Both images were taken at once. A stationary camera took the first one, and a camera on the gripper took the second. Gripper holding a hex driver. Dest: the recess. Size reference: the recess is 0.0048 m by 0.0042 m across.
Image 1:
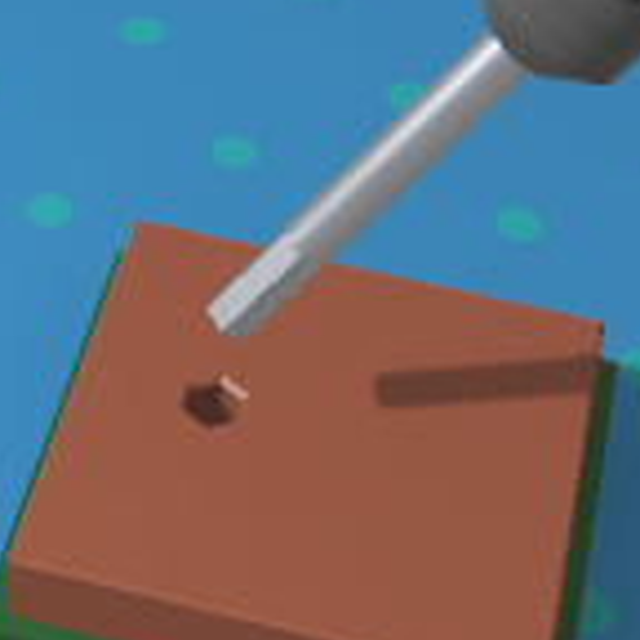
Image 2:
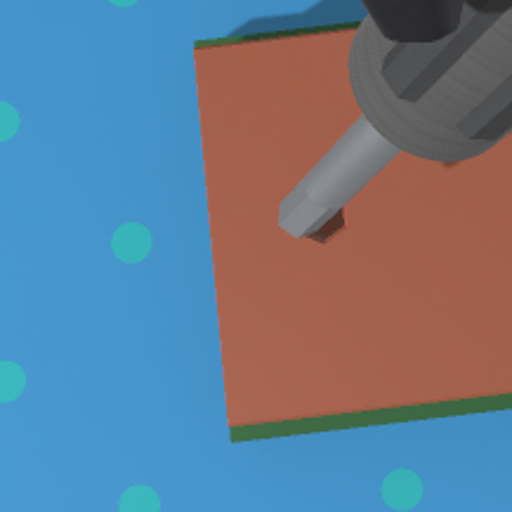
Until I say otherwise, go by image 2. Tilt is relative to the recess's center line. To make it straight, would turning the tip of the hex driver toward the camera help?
Yes

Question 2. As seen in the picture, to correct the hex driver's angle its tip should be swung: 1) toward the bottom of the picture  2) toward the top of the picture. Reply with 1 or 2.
2

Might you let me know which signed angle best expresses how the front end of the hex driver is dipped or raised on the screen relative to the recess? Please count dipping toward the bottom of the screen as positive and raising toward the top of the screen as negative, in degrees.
+19°

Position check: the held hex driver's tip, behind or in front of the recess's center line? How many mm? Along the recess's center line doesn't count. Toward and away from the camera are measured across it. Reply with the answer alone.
1 mm in front

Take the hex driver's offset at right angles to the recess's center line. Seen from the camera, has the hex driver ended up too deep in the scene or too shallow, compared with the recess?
Too shallow

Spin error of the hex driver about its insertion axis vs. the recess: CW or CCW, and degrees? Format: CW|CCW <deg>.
CW 9
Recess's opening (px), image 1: (214, 401)
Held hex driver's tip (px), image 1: (226, 320)
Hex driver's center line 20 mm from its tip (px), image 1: (392, 161)
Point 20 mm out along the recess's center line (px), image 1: (232, 222)
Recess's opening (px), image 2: (321, 215)
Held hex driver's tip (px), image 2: (298, 218)
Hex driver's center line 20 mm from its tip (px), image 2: (364, 150)
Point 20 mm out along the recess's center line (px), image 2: (261, 204)
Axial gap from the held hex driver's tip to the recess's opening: 10 mm
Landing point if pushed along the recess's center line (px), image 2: (326, 223)
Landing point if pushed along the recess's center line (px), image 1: (217, 409)

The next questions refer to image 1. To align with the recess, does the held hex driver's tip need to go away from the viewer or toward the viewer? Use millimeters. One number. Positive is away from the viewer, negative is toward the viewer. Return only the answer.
1

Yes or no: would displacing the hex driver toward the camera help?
No

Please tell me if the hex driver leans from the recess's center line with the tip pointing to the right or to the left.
Left

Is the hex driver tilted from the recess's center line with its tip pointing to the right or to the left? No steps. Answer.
Left

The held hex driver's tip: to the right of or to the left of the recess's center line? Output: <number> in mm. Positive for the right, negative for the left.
0
